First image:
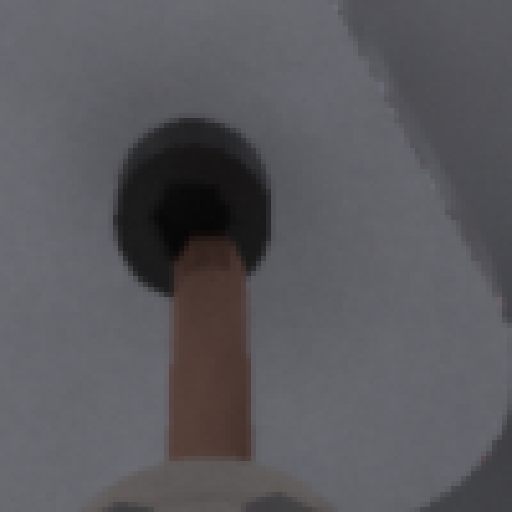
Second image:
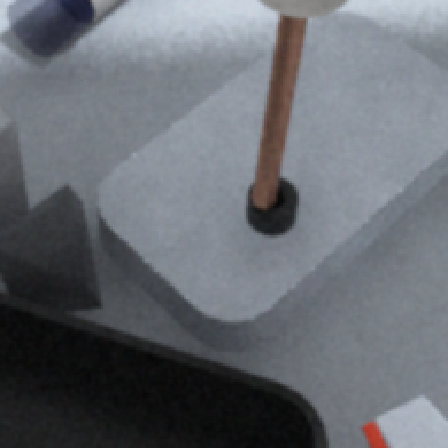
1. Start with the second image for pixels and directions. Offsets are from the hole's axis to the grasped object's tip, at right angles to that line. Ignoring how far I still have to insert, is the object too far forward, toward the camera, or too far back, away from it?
It's too far forward.

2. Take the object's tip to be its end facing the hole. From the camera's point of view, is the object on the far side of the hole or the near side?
The near side

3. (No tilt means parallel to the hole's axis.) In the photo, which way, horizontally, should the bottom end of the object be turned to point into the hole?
Right

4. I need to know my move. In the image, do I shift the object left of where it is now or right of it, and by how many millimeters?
Right of it, 2.2 mm

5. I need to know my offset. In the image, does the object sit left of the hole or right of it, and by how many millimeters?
Left of it, 2.2 mm
